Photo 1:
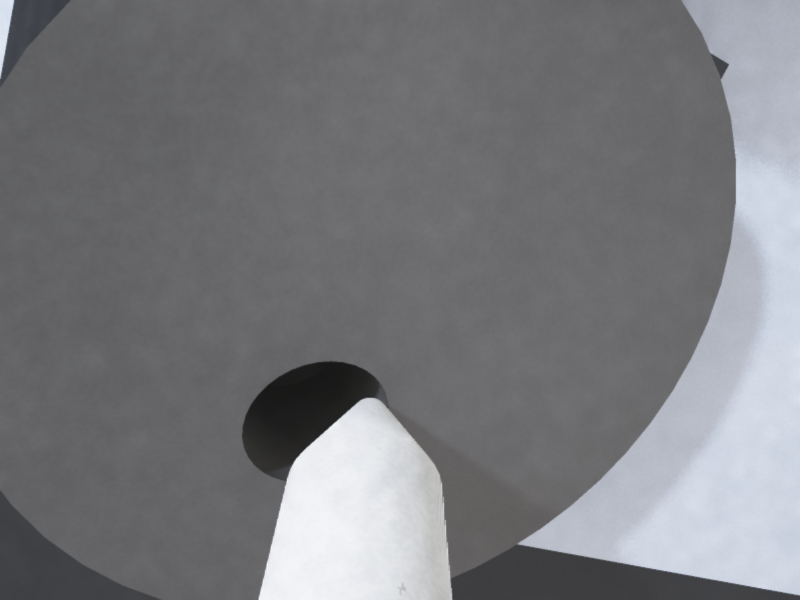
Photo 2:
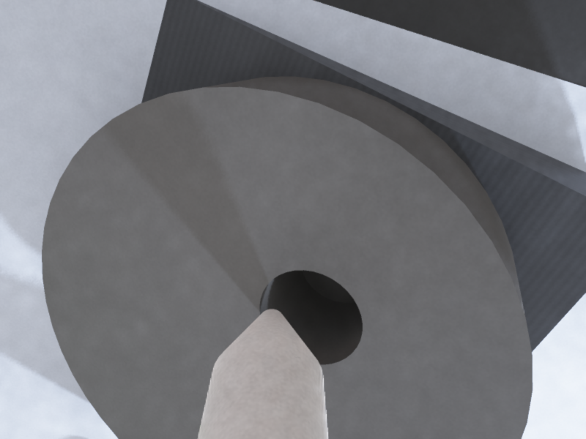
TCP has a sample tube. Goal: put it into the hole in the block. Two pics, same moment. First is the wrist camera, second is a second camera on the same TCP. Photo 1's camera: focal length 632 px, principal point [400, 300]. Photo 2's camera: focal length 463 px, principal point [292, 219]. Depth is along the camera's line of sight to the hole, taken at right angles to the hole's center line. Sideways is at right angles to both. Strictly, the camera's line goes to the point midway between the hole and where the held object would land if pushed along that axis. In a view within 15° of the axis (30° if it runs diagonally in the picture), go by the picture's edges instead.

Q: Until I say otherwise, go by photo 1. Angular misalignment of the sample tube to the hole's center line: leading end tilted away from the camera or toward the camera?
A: away
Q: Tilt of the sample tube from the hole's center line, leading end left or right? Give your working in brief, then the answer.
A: Leading end at [370, 411]
30 mm back along its center line: [360, 542]
If it were straight, that would be at [435, 543]
The difference has a component of 68.8 px left
At about 7.51 px/mm, that's 68.8 / 7.51 = 9.2 mm
Its back end leans asin(9.2 / 30) = 18° that way, so its leading end points right
=> right
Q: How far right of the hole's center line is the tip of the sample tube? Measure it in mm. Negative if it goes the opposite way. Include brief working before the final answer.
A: Leading end at [370, 411], hole at [318, 424]
Gap along the axis ≈ 1.1 mm
Pushed straight in, it lands at [368, 407]
Its miss has a component of 53.0 px right
Scale that way ≈ 5.76 px/mm
Offset = 53.0 / 5.76 = 9.2 mm
=> 9.2
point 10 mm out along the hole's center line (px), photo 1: [332, 462]
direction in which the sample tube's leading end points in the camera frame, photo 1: [0.00, -0.42, 0.91]
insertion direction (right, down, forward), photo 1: [-0.34, -0.45, 0.82]
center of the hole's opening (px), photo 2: [309, 319]
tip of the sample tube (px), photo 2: [271, 318]
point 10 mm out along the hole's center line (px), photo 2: [295, 342]
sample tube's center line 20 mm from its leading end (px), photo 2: [267, 378]
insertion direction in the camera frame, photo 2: [0.34, -0.34, 0.88]
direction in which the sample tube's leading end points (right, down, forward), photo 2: [0.00, -0.42, 0.91]
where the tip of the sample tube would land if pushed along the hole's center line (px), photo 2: [273, 316]
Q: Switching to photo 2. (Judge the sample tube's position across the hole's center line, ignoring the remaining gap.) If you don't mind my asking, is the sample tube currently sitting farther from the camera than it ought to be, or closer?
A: farther
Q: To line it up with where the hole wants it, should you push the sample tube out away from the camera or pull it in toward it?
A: Pull in
